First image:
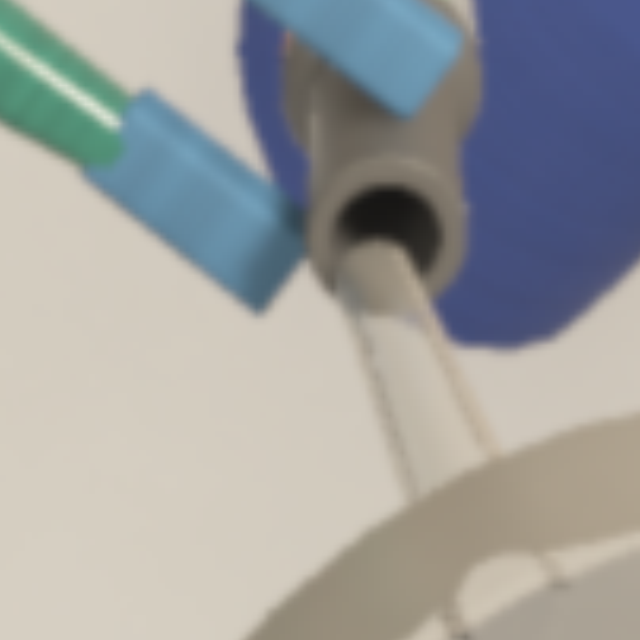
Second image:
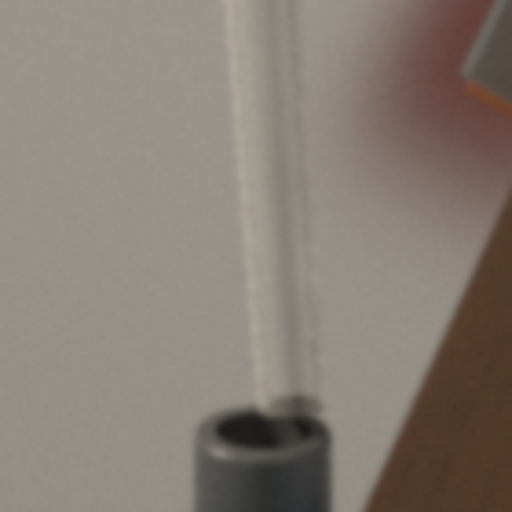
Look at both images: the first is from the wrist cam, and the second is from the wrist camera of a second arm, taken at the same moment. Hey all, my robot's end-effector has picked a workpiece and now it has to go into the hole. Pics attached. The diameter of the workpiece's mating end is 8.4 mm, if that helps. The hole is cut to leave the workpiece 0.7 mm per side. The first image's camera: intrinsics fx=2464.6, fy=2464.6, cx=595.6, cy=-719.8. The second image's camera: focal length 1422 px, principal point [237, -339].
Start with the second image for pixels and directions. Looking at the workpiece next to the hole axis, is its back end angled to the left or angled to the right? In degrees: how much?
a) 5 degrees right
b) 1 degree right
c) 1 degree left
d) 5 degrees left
d
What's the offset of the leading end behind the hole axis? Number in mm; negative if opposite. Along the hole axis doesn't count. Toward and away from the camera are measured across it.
1.1
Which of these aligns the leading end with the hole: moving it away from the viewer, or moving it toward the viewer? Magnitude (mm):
toward, 1.1 mm
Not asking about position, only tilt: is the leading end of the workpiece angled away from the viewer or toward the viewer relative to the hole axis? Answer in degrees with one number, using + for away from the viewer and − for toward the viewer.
-9
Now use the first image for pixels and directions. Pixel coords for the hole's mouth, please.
[386, 238]
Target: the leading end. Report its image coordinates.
[373, 281]
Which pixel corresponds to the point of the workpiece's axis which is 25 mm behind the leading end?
[431, 422]
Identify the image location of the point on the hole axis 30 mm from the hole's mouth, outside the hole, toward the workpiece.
[391, 395]
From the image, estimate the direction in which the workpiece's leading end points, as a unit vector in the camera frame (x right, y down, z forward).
[-0.26, -0.04, 0.96]
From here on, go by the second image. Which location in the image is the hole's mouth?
[263, 430]
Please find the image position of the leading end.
[293, 409]
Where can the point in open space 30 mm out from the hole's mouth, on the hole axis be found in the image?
[263, 119]
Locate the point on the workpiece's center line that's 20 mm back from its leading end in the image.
[277, 199]
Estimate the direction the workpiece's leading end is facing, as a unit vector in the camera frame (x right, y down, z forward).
[0.07, 0.95, -0.29]
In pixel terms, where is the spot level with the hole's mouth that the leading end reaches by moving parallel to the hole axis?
[293, 426]
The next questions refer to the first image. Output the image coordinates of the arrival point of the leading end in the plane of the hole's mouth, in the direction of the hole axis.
[373, 273]
